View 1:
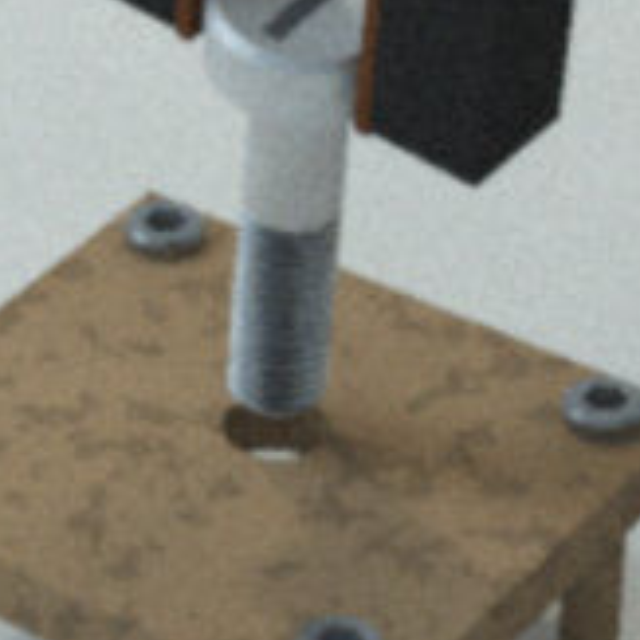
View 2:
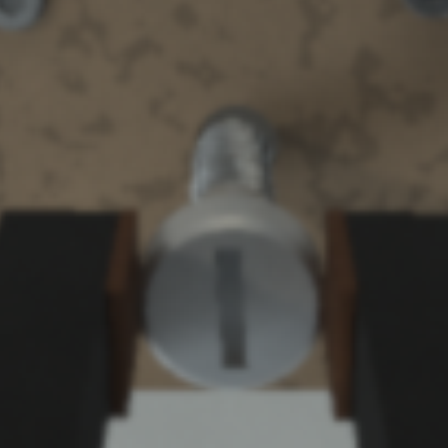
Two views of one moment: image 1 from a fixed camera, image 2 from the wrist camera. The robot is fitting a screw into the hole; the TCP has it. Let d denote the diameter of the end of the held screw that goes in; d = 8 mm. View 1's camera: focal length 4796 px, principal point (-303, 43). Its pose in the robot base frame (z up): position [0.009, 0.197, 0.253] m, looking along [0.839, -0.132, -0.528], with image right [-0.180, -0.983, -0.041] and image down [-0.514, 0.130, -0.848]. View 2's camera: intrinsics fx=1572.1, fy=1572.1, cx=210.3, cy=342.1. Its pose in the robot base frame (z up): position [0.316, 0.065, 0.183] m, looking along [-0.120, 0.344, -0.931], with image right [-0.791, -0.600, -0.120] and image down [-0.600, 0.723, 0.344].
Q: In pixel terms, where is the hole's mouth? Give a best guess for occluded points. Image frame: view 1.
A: (276, 425)
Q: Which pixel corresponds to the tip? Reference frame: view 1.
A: (276, 385)
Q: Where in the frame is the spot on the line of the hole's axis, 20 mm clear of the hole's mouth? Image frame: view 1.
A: (282, 218)
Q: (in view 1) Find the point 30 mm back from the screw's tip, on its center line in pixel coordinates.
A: (301, 94)
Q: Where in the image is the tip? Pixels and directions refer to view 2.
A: (232, 156)
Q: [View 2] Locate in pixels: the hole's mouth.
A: (236, 146)
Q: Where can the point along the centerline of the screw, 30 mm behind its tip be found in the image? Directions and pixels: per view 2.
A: (231, 266)
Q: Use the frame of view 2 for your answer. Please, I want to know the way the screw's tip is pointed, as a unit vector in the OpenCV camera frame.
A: [0.01, -0.42, 0.91]
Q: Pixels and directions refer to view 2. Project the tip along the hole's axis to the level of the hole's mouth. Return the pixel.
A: (236, 147)
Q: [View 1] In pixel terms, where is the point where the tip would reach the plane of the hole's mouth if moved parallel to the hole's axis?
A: (275, 426)
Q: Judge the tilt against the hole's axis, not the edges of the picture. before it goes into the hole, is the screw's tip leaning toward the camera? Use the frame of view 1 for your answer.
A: no
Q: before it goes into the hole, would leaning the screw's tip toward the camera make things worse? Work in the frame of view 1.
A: no
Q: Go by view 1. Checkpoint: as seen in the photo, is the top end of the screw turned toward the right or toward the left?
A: right
